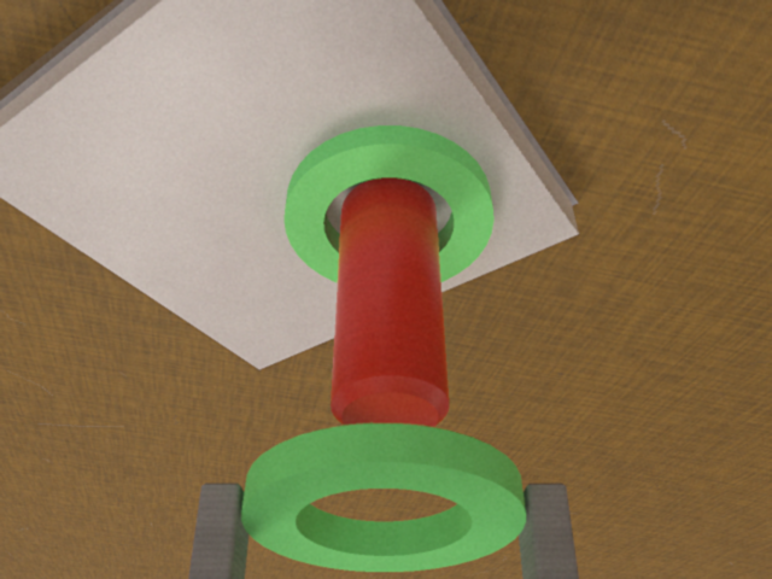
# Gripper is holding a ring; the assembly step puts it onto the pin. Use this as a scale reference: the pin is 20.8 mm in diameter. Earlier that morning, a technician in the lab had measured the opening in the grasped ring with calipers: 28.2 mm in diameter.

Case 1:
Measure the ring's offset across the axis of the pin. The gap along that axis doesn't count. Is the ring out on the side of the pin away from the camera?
Yes
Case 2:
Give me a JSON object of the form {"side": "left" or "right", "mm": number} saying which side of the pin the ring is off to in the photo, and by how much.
{"side": "left", "mm": 1}
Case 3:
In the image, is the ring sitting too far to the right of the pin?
No
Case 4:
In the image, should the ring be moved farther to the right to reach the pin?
Yes
